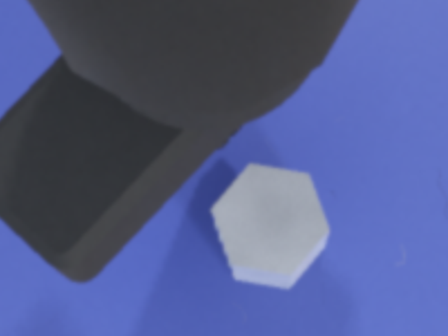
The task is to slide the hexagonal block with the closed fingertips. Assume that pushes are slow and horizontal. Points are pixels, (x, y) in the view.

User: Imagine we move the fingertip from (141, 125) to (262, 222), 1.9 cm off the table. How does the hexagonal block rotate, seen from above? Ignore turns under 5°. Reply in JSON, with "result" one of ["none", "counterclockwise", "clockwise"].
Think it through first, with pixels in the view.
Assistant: In the view, it goes mostly right.
The center of mass is at (270, 228).
The push's line passes through the center of mass.
Pushing right, through the center of mass, slides it with almost no turn.
Answer: {"result": "none"}
